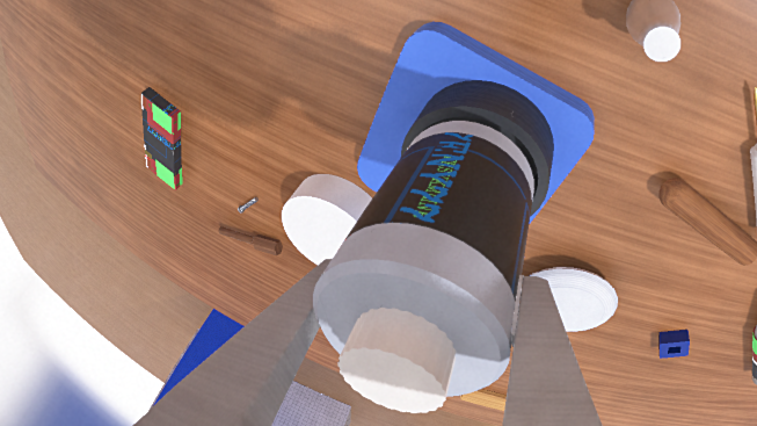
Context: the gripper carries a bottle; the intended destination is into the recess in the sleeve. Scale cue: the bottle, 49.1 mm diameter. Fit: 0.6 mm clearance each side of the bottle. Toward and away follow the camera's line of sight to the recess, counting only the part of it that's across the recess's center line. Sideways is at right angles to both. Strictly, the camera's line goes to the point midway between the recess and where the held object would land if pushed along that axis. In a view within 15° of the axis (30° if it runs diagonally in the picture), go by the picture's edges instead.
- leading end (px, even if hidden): (467, 180)
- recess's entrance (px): (472, 174)
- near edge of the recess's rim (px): (492, 122)
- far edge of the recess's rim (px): (456, 216)
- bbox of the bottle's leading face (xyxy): [409, 123, 528, 229]
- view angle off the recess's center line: 40°
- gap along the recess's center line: 7.7 mm
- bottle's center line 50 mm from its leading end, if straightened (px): (428, 285)
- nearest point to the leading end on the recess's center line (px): (468, 186)
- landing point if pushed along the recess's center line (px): (472, 168)
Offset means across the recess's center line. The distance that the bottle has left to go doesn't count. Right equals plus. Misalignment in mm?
-0.9 mm
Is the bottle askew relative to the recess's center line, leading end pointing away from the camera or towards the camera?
away
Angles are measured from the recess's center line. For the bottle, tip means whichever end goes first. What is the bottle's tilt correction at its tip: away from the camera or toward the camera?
The tip needs 8° toward the camera.
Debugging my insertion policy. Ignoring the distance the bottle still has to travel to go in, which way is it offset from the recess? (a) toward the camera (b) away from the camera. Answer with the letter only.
a
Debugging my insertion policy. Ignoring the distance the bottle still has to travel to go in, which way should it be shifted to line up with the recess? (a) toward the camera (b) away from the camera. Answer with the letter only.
b
